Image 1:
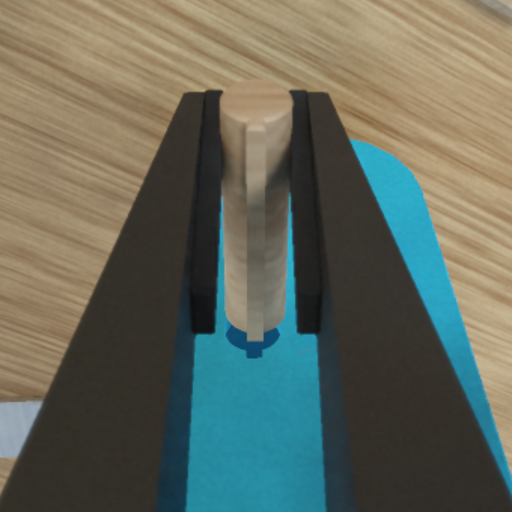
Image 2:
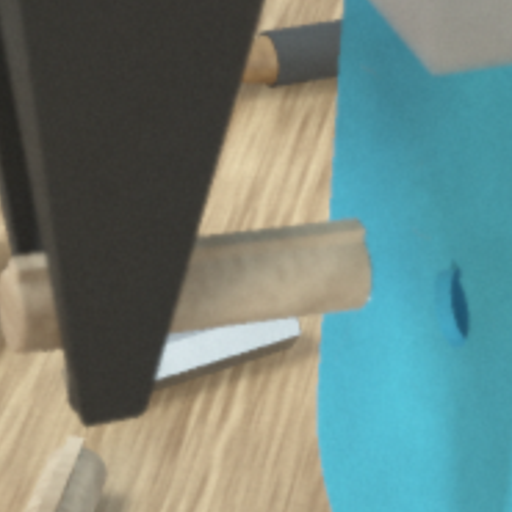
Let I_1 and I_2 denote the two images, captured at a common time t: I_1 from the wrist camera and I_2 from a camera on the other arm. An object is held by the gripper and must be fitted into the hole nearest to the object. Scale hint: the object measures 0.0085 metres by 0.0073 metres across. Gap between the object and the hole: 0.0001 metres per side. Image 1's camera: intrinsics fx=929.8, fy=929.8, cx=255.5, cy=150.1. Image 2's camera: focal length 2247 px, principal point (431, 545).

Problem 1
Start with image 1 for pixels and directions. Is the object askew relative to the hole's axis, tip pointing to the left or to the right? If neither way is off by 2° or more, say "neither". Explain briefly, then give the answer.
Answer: Tip at (255, 311)
30 mm back along its center line: (256, 116)
If it were straight, that would be at (255, 107)
The difference has a component of 0.8 px to the right
At about 9.75 px/mm, that's 0.8 / 9.75 = 0.1 mm
Its back end leans asin(0.1 / 30) = 0° that way
Answer: neither
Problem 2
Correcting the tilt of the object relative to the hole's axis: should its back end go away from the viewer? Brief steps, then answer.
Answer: If it were straight, the object would be seen about 44° from end-on
It's seen about 41° from end-on
Its back end leans 44 - 41 = 3° toward the viewer, so its tip points away from the viewer
Answer: Yes
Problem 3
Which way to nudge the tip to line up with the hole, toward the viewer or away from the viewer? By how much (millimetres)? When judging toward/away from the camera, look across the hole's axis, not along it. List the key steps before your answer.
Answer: Image 1: tip at (255, 311), hole at (252, 329)
Image 2: tip at (357, 268), hole at (451, 308)
Let g be the gap along the axis, d the offset away from image 1's camera, and s the offset to the right in image 1
s ≈ 0.3 mm
In image 1 it looks 2.2 mm out along the axis: 0.68 g + 0.74 d = 2.2
In image 2 it looks -5.1 mm across the axis (down is positive): 0.78 d - 0.63 s = -5.1
Solving: g = 10.1 mm, d = -6.3 mm
Answer: 6.3 mm away
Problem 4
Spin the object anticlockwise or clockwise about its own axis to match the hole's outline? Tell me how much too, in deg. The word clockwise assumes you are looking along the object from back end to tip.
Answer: 3° anticlockwise
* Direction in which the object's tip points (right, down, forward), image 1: [0.00, 0.77, 0.64]
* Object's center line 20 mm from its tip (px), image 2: (147, 294)
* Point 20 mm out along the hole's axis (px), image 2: (252, 344)
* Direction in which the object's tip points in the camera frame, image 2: [0.90, -0.17, 0.41]
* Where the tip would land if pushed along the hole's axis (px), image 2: (457, 251)
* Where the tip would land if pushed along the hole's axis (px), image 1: (255, 366)
